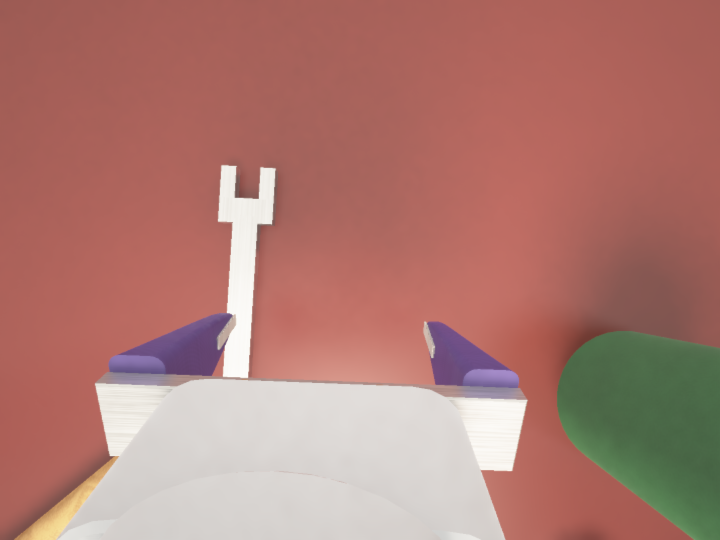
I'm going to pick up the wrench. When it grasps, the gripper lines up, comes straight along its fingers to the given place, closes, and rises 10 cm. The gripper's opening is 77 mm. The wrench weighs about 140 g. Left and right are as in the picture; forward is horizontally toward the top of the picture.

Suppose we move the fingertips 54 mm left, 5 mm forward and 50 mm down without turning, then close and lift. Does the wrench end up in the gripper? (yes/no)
yes

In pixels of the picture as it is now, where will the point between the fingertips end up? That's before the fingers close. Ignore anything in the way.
(236, 303)

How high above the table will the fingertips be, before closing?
5 mm

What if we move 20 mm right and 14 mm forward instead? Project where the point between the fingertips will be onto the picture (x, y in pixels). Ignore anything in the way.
(378, 287)

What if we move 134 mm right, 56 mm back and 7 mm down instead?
(643, 450)

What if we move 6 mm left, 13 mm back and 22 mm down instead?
(320, 346)

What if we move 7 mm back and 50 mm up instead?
(318, 366)

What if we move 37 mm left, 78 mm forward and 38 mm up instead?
(207, 88)

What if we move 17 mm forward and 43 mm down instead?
(335, 280)

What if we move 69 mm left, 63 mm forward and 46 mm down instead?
(205, 193)
